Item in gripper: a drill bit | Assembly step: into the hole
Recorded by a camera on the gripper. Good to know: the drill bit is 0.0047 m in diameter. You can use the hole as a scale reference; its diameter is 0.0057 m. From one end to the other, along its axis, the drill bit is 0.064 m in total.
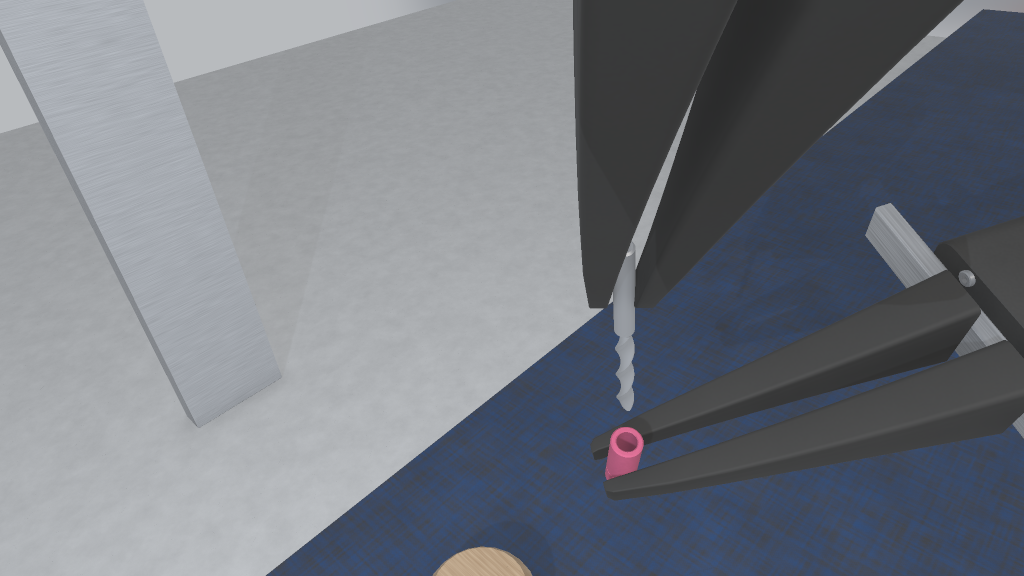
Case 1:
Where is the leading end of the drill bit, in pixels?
(625, 404)
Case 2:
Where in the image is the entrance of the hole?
(627, 441)
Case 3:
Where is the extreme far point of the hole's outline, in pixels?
(628, 431)
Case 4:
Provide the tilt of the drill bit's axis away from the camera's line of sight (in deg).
28
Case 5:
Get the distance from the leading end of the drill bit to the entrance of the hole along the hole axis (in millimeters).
5.8
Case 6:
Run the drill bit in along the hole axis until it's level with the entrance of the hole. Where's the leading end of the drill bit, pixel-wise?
(623, 413)
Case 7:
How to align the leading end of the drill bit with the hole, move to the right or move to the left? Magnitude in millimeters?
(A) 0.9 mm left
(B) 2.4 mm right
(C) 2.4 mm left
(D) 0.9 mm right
B
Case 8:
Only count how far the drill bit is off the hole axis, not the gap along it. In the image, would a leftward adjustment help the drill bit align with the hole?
No
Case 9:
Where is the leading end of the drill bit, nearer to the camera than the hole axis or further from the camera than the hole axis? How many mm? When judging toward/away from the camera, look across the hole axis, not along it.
7.9 mm further
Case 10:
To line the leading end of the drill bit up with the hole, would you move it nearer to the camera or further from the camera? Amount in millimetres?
7.9 mm nearer
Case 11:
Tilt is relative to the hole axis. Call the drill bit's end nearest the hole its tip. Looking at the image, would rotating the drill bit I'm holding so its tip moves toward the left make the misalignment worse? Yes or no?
No
